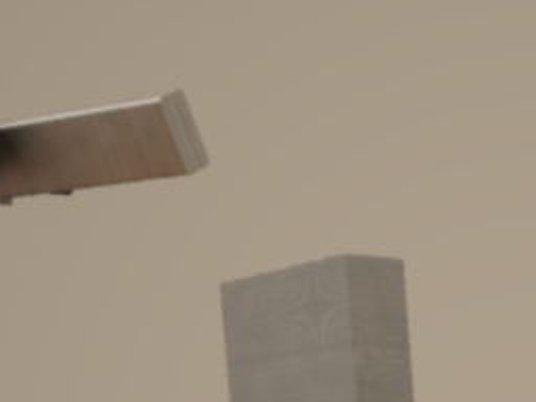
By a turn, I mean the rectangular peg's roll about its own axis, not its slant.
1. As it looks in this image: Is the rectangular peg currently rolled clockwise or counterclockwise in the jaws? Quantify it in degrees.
27° counterclockwise

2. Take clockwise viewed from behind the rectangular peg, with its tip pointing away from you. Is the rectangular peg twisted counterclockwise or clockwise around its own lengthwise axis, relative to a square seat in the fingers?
clockwise
